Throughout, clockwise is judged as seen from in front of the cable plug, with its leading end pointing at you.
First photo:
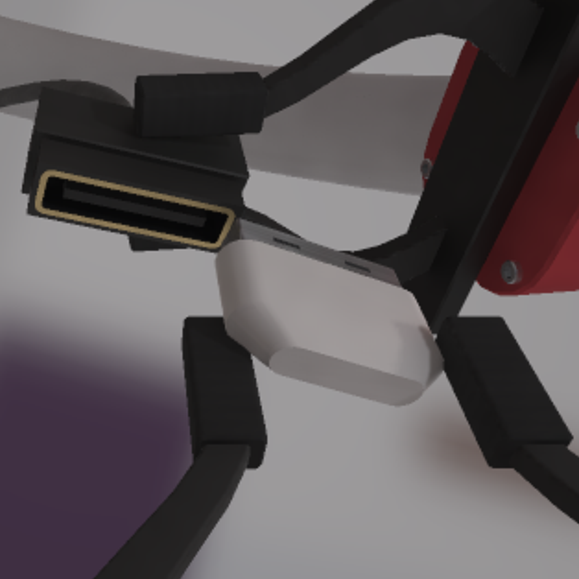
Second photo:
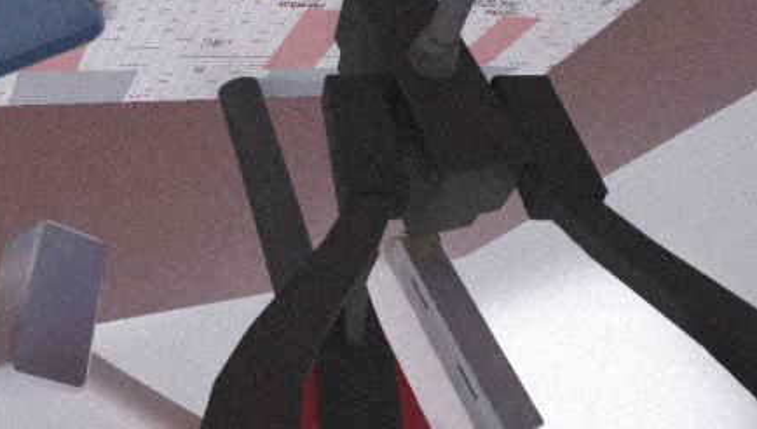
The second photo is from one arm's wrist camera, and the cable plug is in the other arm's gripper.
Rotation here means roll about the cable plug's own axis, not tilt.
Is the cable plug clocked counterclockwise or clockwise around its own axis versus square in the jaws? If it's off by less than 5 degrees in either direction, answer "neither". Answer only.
counterclockwise

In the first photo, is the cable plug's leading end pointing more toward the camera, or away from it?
away
